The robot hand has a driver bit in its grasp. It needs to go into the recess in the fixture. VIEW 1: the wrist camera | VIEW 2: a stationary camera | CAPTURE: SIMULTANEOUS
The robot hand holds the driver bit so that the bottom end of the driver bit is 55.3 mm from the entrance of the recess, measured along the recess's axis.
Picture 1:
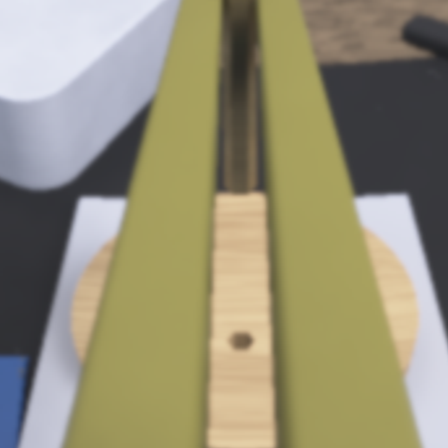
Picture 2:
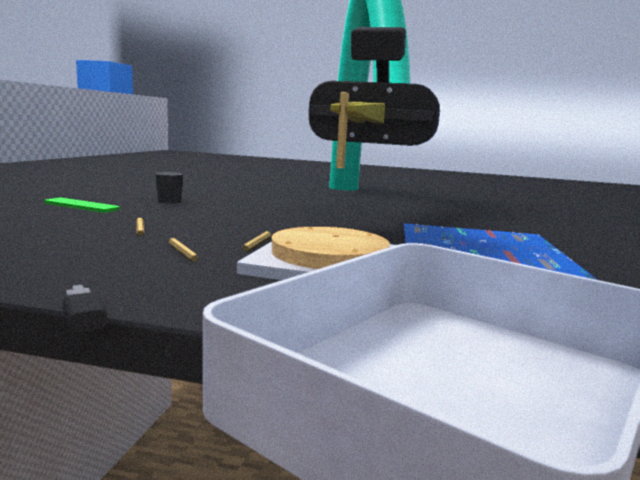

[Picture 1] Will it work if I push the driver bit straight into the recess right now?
Yes. It's lined up and straight, so push it straight in.
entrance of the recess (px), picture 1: (240, 340)
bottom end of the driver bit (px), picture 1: (240, 187)
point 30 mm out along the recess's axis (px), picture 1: (240, 266)
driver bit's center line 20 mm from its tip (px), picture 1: (239, 112)
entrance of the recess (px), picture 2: (336, 236)
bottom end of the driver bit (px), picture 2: (340, 167)
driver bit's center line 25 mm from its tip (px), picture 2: (342, 135)
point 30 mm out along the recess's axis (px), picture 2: (338, 199)
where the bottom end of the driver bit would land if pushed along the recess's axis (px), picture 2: (335, 236)
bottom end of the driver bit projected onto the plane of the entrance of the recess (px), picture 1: (241, 340)
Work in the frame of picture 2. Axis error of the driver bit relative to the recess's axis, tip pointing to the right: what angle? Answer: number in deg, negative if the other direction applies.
0
